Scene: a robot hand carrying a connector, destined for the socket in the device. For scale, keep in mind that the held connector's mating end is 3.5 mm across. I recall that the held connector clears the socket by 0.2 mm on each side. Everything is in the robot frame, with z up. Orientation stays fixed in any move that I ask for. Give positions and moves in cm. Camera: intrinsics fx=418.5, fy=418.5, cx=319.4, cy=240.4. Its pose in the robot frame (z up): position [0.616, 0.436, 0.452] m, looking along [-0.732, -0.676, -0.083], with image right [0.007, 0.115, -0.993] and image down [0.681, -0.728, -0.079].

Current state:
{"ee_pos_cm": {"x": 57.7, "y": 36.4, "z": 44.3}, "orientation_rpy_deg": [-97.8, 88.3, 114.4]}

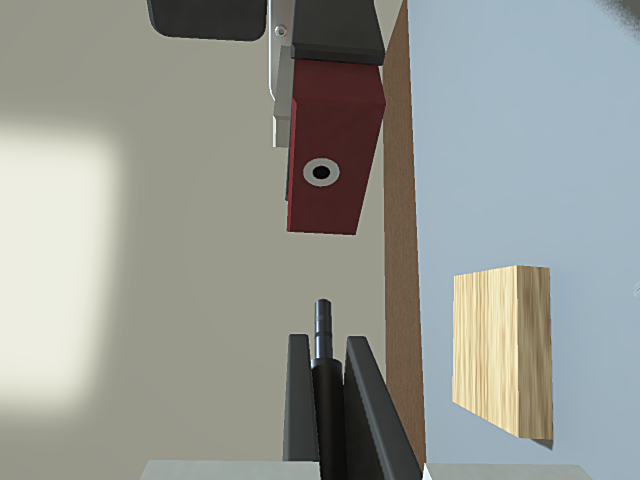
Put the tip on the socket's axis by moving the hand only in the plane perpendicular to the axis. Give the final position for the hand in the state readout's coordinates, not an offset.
{"x": 57.9, "y": 37.8, "z": 44.5}
